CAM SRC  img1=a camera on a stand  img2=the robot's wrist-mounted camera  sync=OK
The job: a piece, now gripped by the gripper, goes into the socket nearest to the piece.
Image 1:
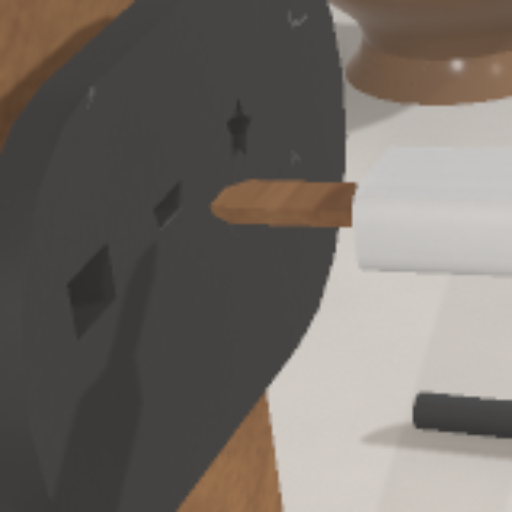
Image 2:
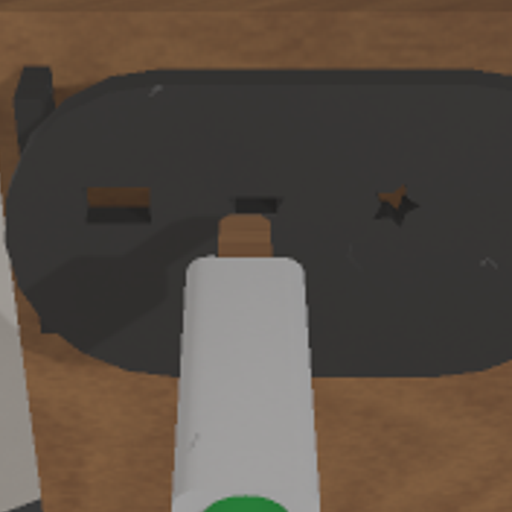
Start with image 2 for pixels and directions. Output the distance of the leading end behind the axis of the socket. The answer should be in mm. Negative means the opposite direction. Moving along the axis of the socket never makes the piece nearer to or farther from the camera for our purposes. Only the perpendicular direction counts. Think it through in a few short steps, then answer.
Image 2: leading end at (244, 219), socket at (255, 205)
Image 1: leading end at (218, 202), socket at (170, 205)
Let g be the gap along the axis, d the offset away from image 2's camera, and s the offset to the right in image 2
s ≈ -1.2 mm
In image 2 it looks 1.4 mm out along the axis: 0.49 g + 0.87 d + 0.01 s = 1.4
In image 1 it looks 3.7 mm out along the axis: 0.92 g + 0.17 d + 0.36 s = 3.7
Solving: g = 4.7 mm, d = -1.0 mm
Final answer: -1.0
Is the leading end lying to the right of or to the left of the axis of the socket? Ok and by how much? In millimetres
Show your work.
Leading end at (244, 219), socket at (255, 205)
Gap along the axis ≈ 4.7 mm
Pushed straight in, it lands at (244, 197)
Its miss has a component of 11.1 px to the left
Scale that way ≈ 9.26 px/mm
Offset = 11.1 / 9.26 = 1.2 mm
Final answer: Left, 1.2 mm
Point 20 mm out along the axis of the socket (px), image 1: (416, 214)
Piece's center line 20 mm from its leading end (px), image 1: (470, 211)
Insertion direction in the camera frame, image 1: [-0.95, -0.05, 0.31]
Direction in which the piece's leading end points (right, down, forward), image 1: [-0.95, -0.05, 0.31]
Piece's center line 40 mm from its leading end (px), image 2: (245, 472)
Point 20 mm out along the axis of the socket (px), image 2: (257, 310)
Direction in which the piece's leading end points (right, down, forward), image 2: [0.00, -0.63, 0.78]
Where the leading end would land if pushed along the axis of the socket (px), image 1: (162, 200)
